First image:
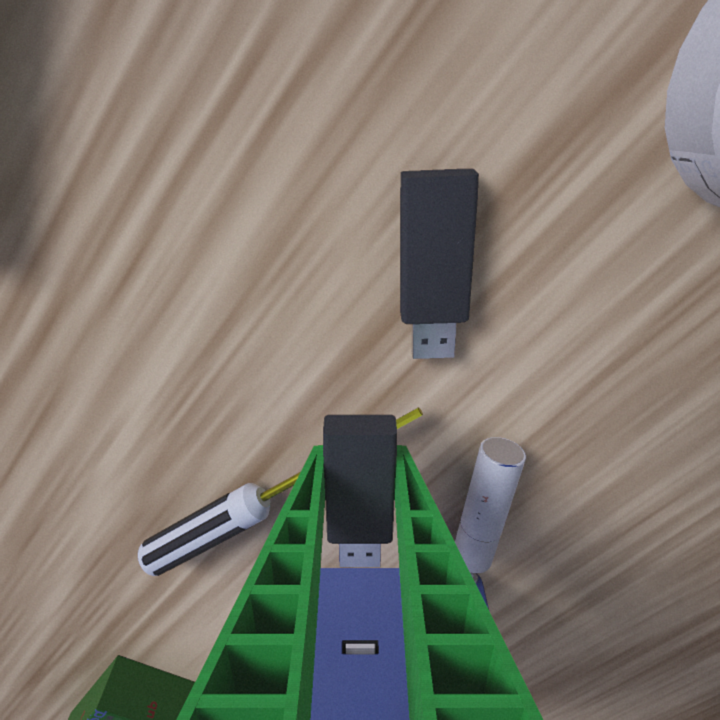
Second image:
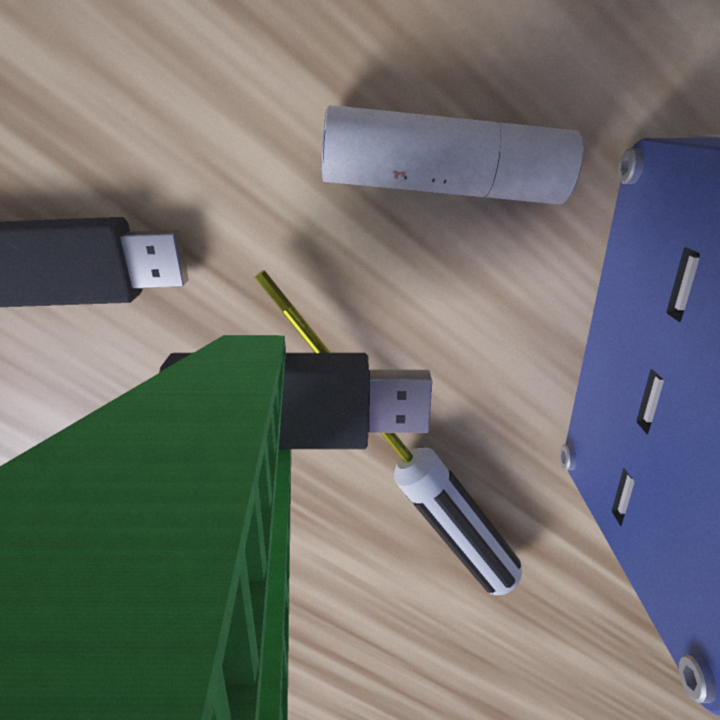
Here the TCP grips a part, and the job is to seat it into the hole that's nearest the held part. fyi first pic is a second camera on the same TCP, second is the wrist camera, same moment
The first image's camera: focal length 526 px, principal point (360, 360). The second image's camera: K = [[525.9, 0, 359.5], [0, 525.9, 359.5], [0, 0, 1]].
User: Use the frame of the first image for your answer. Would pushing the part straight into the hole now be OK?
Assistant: Yes. It's lined up and straight, so slide it straight in.
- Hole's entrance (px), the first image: (360, 647)
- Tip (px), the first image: (359, 561)
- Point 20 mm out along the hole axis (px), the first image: (360, 610)
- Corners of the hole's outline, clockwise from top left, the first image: (341, 639), (378, 639), (379, 654), (341, 654)
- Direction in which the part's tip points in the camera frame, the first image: [0.00, 0.86, 0.51]
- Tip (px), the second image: (429, 401)
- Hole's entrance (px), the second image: (649, 401)
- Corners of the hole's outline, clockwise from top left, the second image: (650, 367), (664, 379), (647, 435), (635, 421)
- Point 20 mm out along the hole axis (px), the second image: (547, 401)
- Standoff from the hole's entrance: 0.0431 m
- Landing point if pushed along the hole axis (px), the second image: (649, 402)
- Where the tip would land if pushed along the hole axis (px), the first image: (360, 647)
